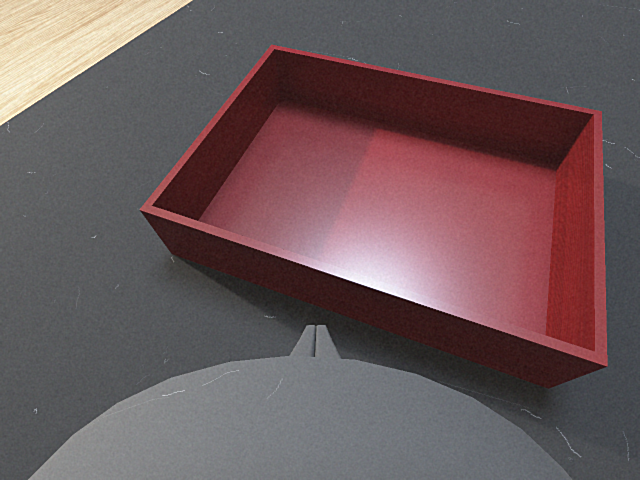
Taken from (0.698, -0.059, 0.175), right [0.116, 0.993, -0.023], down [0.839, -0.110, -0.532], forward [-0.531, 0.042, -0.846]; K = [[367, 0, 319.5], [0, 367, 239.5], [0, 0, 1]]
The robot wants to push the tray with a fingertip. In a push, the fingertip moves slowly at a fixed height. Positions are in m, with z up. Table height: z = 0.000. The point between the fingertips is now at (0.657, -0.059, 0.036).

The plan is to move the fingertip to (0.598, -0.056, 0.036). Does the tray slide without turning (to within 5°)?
No
